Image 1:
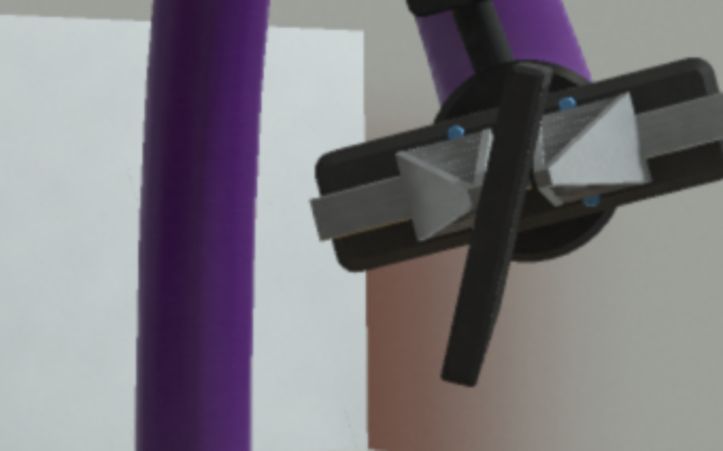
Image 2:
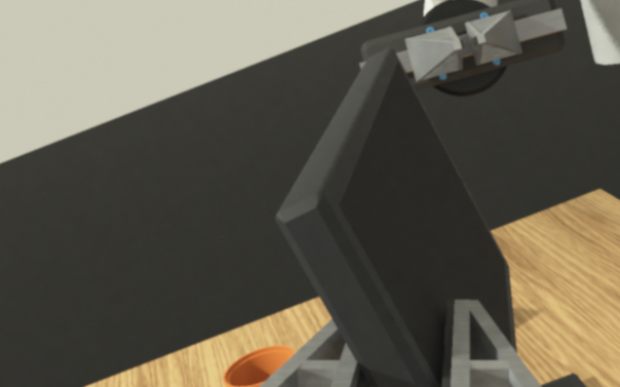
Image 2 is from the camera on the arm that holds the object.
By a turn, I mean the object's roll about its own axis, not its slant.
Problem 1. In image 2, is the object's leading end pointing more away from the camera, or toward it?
away

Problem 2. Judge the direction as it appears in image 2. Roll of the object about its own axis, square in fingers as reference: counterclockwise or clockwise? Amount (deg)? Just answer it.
counterclockwise, 27 degrees
